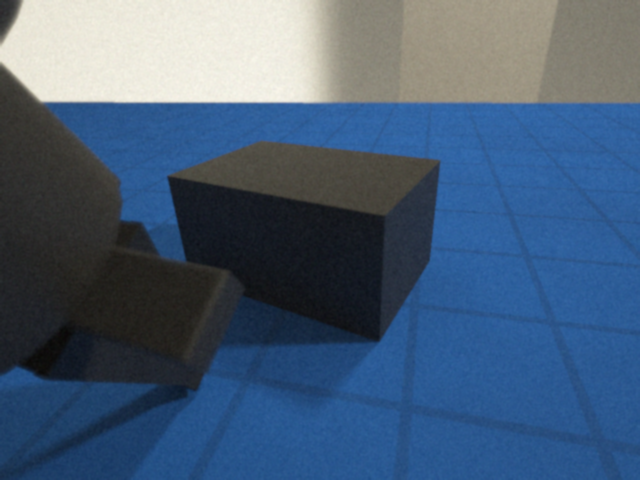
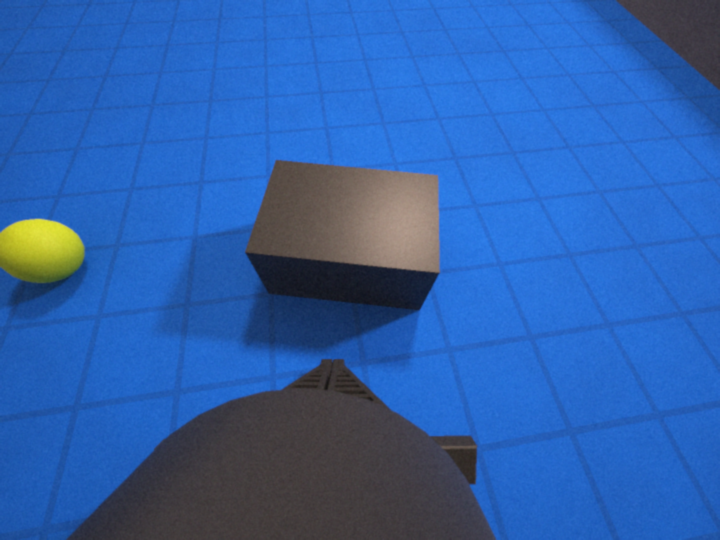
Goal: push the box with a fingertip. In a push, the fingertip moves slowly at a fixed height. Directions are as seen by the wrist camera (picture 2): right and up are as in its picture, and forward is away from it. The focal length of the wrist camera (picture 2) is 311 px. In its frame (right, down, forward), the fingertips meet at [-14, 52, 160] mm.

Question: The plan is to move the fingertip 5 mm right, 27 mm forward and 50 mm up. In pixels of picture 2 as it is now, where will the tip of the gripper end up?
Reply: [345, 273]

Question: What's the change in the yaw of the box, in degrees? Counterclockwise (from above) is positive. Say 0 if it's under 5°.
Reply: 0

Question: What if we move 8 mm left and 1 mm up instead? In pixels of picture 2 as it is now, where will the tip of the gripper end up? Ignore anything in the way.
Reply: [317, 370]
